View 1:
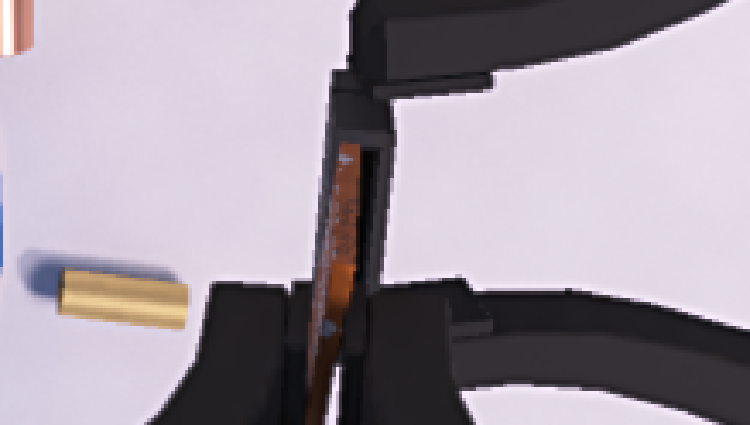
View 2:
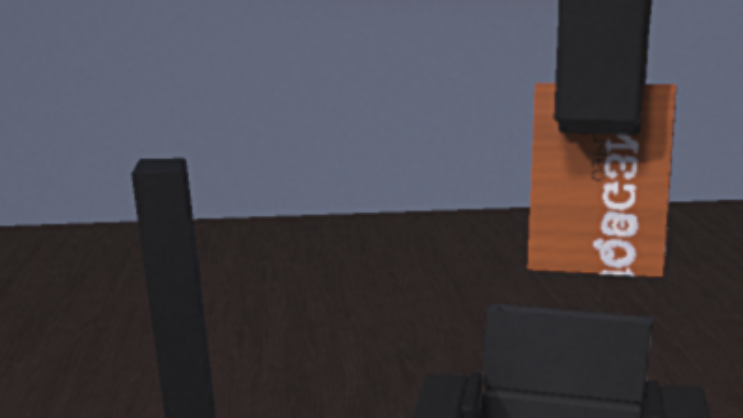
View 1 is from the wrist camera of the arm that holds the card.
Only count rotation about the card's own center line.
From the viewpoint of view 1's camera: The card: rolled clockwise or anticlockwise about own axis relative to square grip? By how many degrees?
Clockwise, 5°
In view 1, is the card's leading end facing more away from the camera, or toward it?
Away
